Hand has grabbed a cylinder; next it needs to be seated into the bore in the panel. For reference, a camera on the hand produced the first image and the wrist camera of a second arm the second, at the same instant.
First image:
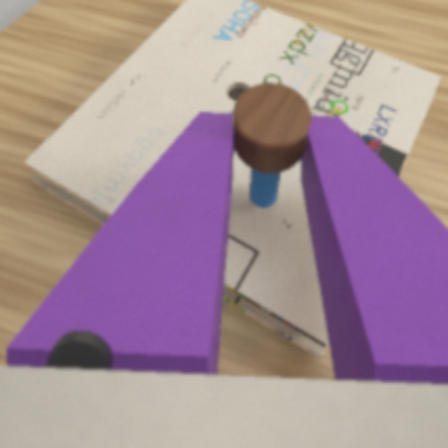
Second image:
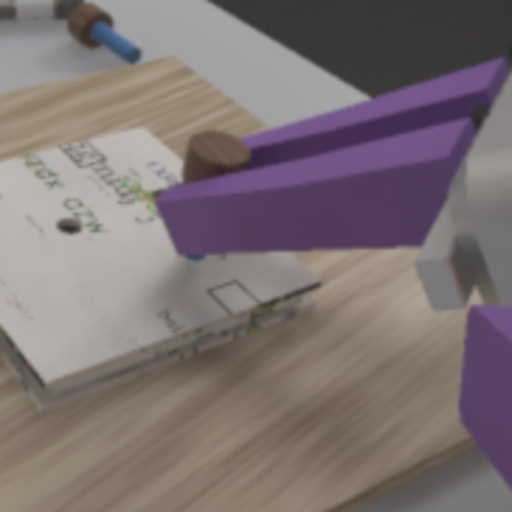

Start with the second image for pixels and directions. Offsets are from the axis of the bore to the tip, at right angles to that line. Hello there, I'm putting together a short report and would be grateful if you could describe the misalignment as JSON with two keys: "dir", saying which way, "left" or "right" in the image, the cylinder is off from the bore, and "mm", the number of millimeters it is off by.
{"dir": "right", "mm": 32}

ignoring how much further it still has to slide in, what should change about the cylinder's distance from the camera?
make it farther

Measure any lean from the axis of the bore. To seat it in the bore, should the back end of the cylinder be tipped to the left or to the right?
left
